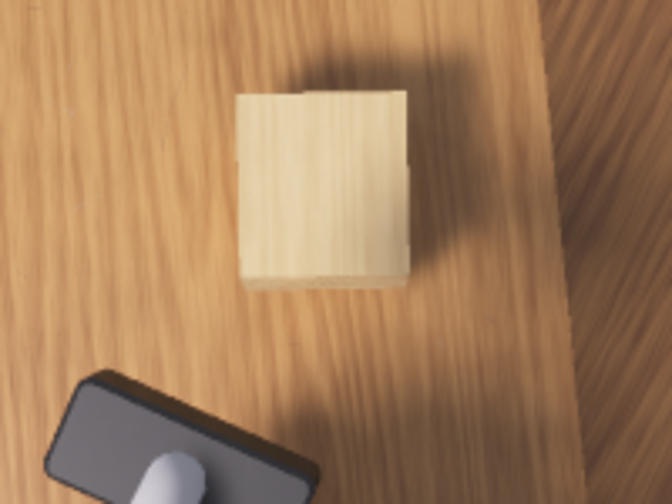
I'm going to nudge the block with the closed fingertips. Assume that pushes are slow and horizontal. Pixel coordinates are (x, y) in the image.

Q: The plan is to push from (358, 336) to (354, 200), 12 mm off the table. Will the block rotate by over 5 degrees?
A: Yes.

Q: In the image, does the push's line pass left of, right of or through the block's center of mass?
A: Right of it

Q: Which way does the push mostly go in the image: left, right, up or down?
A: up
